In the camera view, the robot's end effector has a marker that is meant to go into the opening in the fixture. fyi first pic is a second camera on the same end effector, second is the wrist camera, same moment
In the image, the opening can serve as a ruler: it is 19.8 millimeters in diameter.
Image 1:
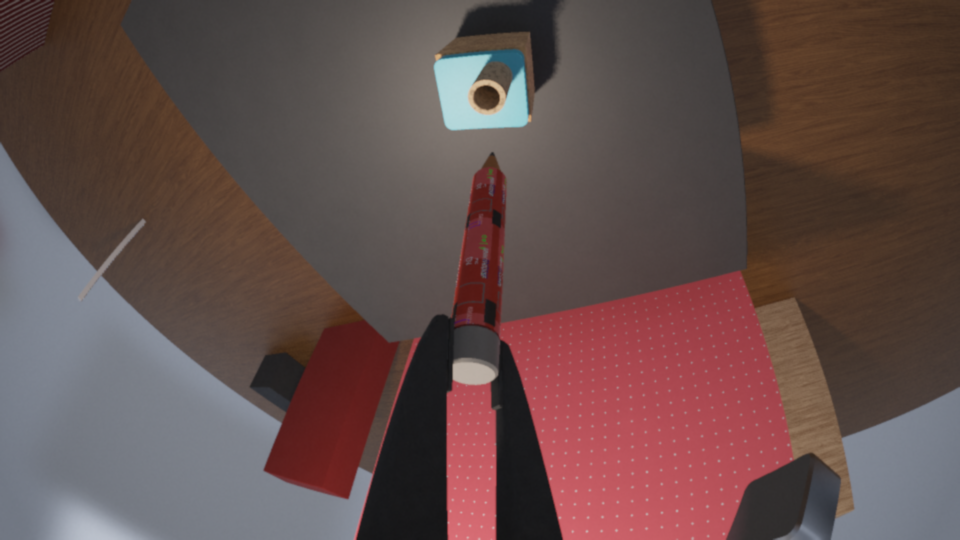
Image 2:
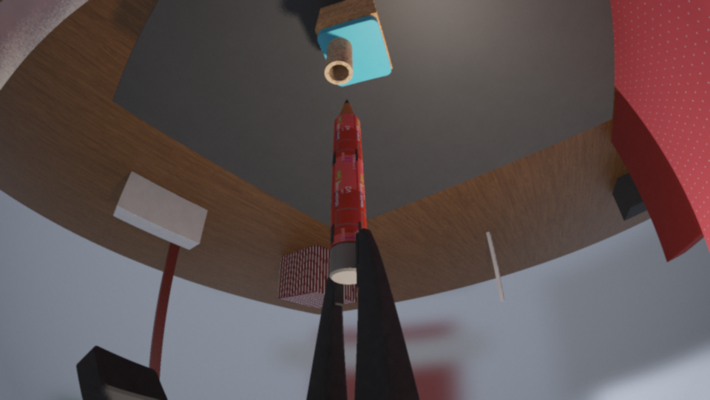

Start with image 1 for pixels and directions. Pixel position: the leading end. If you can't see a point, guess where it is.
(492, 153)

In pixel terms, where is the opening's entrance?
(486, 97)

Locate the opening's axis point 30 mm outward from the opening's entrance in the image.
(479, 112)

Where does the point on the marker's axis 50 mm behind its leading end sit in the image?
(487, 203)

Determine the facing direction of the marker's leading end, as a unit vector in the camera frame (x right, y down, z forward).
[0.07, -0.73, 0.68]

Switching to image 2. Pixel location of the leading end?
(346, 100)

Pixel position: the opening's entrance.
(338, 73)

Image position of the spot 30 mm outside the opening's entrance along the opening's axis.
(338, 90)

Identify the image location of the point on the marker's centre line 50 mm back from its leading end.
(347, 141)

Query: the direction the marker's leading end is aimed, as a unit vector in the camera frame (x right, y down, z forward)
[-0.03, -0.79, 0.61]

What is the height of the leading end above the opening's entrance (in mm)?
66.2 mm

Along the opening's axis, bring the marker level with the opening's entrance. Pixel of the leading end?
(346, 59)

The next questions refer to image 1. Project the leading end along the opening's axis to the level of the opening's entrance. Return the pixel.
(504, 112)

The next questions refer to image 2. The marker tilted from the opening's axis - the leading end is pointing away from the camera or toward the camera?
away

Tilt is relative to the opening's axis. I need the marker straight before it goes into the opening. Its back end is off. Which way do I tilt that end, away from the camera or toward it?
Away from the camera.

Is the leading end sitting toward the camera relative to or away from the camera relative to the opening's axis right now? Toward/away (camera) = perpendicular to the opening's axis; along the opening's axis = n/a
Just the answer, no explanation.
toward

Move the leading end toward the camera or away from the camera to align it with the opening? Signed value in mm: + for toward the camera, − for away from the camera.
-15.5

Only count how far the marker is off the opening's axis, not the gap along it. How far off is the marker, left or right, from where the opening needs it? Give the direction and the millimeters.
7.5 mm right

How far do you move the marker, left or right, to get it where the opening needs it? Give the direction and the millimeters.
7.5 mm left

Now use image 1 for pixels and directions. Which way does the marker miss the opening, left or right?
right
